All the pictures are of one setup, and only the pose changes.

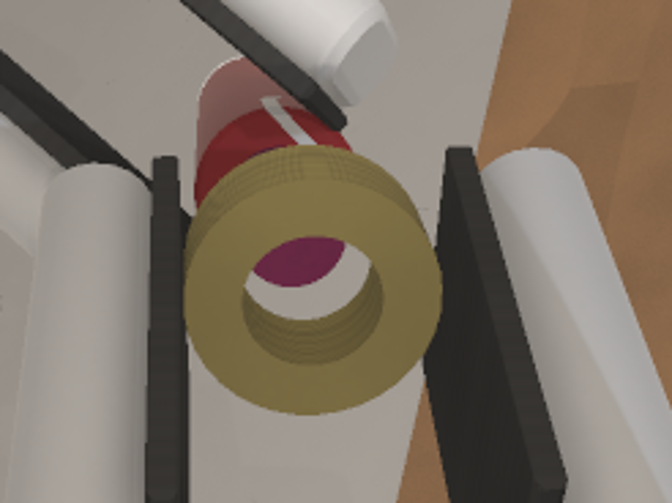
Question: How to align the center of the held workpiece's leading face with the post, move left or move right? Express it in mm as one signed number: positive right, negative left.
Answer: -0.8
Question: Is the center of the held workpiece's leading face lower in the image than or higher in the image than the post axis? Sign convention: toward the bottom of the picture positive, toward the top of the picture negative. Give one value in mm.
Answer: 1.4
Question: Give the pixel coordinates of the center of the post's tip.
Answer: (292, 233)
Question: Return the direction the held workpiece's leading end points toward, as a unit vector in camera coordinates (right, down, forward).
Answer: [0.00, -0.47, 0.88]
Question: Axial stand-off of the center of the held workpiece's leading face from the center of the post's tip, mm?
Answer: Can't tell exactly from nearly end-on: about 0 to 10 mm. A look from the side would help.

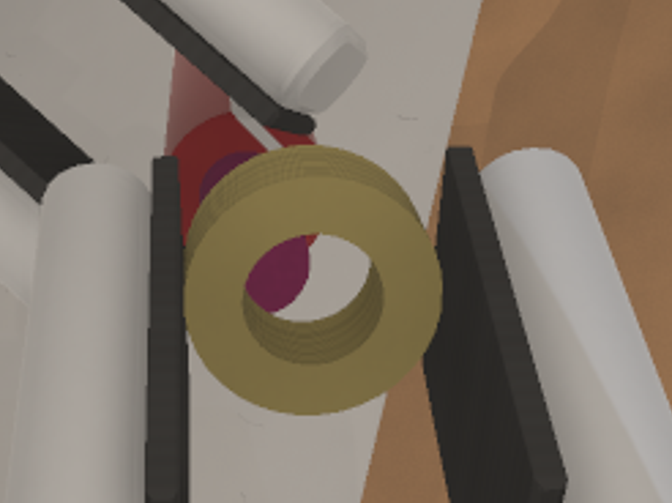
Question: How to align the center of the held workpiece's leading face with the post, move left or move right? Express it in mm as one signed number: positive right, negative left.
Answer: -3.7
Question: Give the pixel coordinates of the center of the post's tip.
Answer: (254, 264)
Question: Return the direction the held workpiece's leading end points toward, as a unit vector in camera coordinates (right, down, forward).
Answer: [0.00, -0.45, 0.89]
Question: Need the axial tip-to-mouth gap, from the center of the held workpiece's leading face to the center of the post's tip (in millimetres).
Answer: 0.8

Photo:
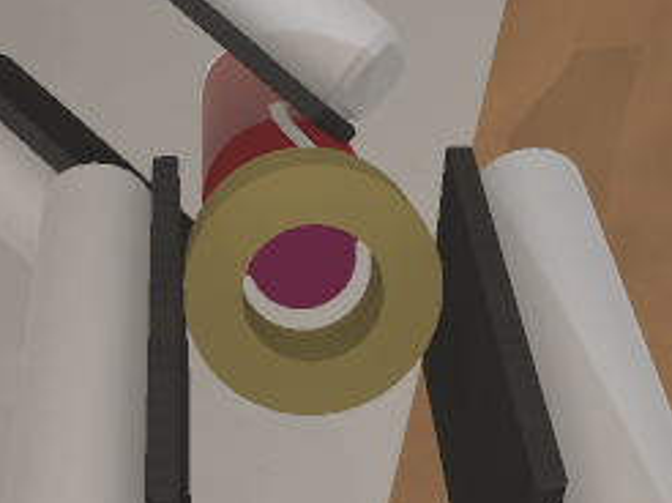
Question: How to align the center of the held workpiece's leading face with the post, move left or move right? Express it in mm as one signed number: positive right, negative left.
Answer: 0.0
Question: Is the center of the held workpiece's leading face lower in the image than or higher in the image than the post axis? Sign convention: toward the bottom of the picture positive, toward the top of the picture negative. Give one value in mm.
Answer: 0.0
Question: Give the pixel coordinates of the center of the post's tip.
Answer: (302, 257)
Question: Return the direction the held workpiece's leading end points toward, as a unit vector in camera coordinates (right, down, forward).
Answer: [0.01, -0.34, 0.94]
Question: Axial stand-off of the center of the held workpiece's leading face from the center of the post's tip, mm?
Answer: Can't tell exactly from nearly end-on: about 0 to 11 mm. A look from the side would help.

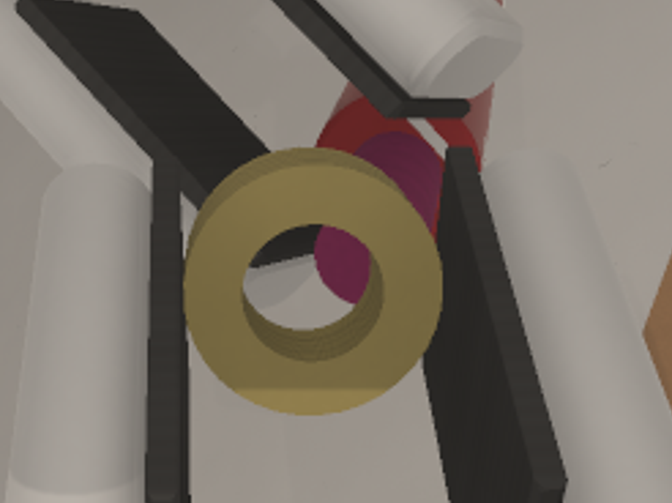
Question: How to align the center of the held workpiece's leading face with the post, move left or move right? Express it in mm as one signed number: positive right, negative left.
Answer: 4.2
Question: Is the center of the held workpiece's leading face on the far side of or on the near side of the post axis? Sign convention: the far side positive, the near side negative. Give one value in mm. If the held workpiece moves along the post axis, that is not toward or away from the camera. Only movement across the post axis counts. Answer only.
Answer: 1.4
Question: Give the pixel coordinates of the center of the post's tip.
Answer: (369, 256)
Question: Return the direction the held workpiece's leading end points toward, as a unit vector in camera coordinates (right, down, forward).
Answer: [0.01, -0.34, 0.94]
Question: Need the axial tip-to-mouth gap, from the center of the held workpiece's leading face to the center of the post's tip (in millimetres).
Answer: 3.0

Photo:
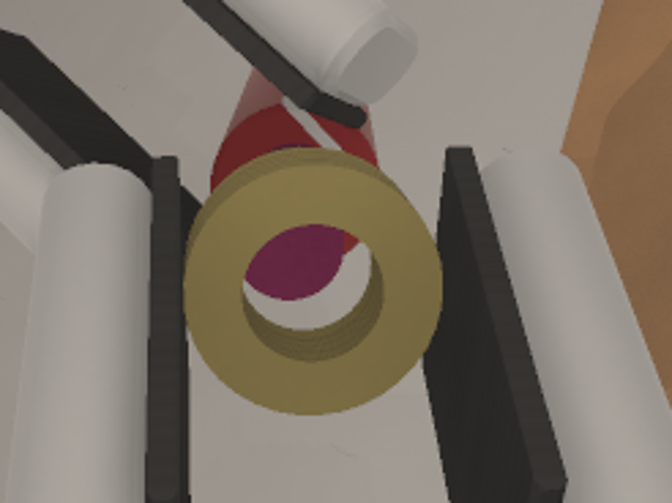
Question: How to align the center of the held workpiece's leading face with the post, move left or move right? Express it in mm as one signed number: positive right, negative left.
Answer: -1.3
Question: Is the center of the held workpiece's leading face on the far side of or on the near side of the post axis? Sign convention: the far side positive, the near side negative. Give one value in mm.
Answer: 1.1
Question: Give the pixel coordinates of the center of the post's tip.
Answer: (288, 247)
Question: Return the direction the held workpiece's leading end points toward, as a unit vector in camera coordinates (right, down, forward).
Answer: [0.01, -0.34, 0.94]
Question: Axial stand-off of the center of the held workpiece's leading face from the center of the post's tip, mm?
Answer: Can't tell exactly from nearly end-on: about 0 to 8 mm. A look from the side would help.

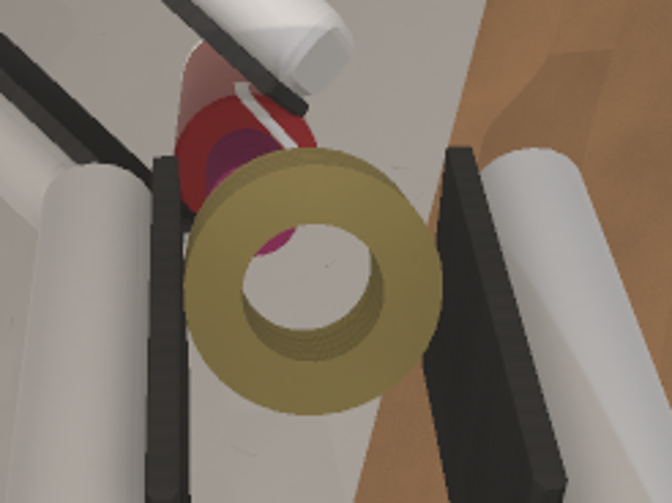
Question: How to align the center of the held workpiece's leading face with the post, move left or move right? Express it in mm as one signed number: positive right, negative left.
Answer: -3.1
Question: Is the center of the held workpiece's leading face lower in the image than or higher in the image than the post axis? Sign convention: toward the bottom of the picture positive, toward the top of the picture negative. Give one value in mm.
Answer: 0.1
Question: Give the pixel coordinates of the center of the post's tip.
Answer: (253, 210)
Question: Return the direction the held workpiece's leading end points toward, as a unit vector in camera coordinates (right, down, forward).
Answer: [0.00, -0.33, 0.94]
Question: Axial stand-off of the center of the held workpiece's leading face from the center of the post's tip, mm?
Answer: Can't tell exactly from nearly end-on: about 16 to 28 mm. A look from the side would help.

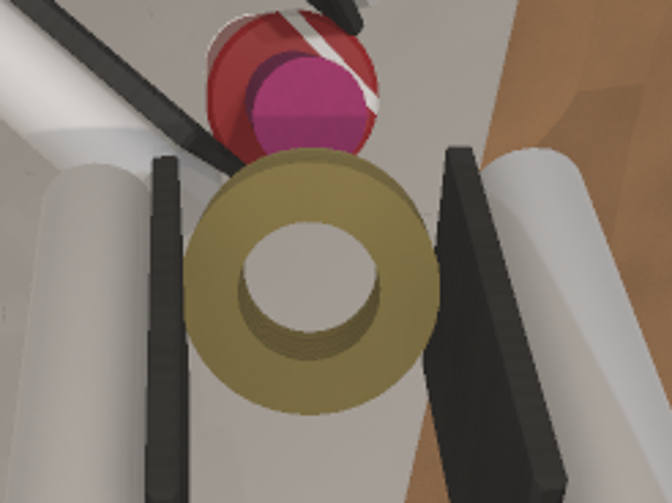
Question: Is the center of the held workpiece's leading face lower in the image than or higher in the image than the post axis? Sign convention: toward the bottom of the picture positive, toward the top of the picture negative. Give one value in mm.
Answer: 11.0
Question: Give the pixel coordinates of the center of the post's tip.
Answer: (309, 115)
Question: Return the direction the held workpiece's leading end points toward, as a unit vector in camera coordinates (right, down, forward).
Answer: [0.10, -0.31, 0.95]
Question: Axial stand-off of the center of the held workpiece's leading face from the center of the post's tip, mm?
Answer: Can't tell exactly from nearly end-on: about 0 to 9 mm. A look from the side would help.

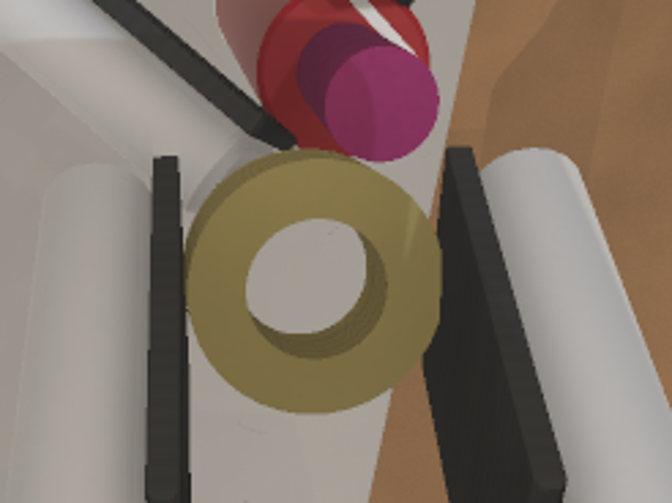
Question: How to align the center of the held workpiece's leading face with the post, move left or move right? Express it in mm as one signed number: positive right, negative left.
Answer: 5.7
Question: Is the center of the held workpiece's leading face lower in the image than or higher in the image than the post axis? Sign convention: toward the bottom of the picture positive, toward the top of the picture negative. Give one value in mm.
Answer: 11.8
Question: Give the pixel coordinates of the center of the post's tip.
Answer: (382, 105)
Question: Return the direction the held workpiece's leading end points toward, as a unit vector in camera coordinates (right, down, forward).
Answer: [-0.06, -0.27, 0.96]
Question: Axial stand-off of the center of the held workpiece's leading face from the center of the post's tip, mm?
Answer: Can't tell exactly from nearly end-on: about 0 to 9 mm. A look from the side would help.
